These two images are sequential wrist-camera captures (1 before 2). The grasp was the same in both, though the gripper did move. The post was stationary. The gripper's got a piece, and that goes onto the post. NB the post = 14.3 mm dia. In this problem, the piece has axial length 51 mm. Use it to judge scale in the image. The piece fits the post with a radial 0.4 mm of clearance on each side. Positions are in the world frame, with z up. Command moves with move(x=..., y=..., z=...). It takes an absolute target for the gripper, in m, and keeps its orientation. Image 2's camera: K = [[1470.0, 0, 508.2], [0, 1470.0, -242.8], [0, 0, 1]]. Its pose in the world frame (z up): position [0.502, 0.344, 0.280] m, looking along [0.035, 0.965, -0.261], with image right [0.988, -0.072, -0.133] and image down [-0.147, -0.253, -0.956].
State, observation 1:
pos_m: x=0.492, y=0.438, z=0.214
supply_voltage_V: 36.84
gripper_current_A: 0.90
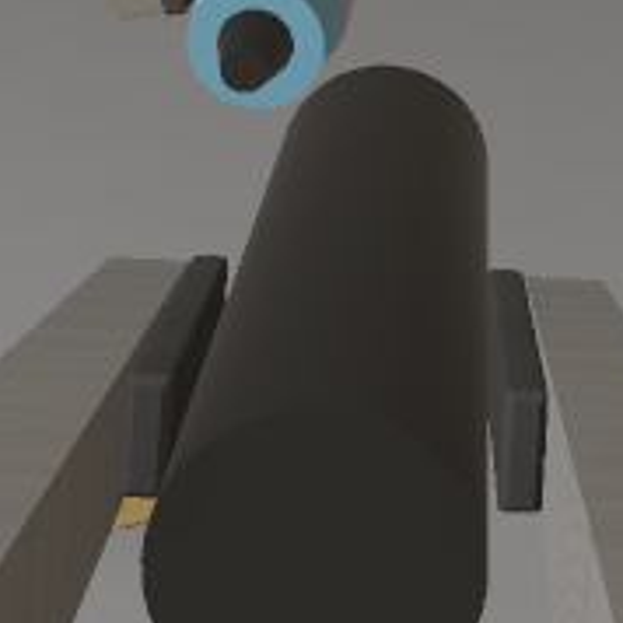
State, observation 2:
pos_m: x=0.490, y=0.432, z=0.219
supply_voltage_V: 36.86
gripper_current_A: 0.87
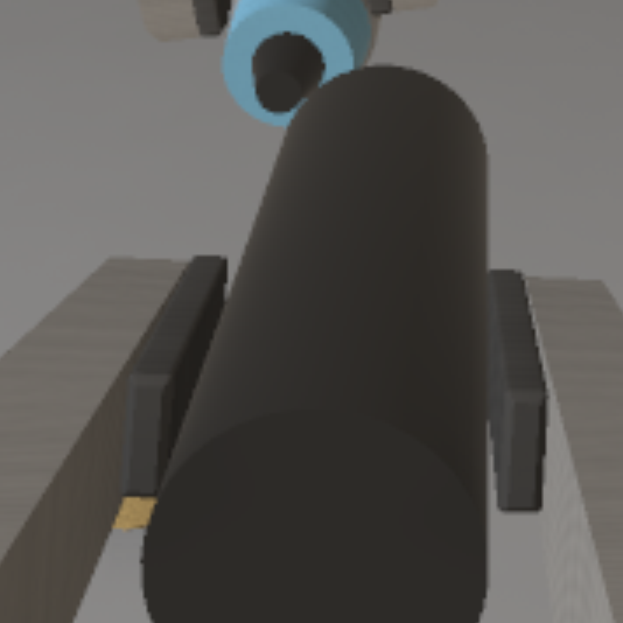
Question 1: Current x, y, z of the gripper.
x=0.490, y=0.432, z=0.219
